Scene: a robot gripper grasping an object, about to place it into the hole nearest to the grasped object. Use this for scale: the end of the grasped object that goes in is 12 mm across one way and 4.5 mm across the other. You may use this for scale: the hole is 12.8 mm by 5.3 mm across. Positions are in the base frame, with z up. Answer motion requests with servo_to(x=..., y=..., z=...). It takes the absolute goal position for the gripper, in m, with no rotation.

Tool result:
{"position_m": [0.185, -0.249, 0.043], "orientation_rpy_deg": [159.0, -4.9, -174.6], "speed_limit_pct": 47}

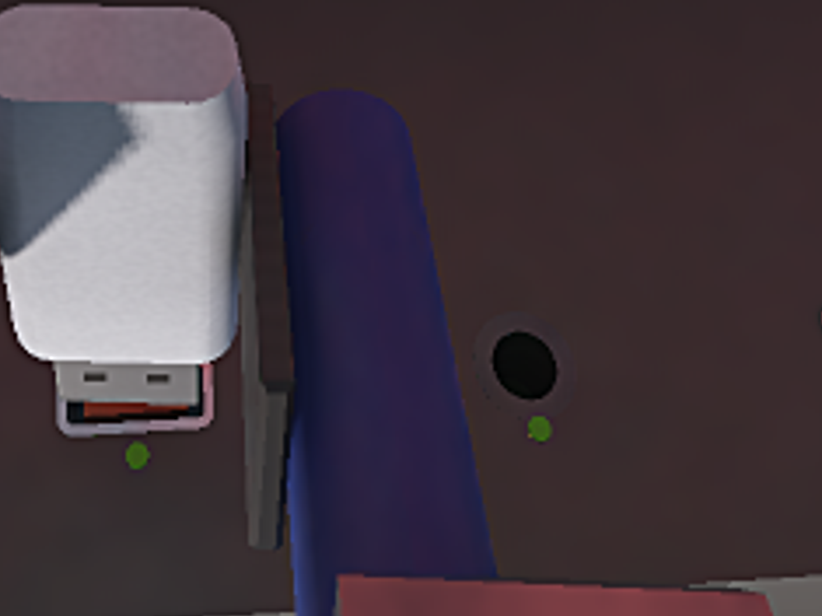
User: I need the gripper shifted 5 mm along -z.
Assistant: servo_to(x=0.185, y=-0.249, z=0.038)
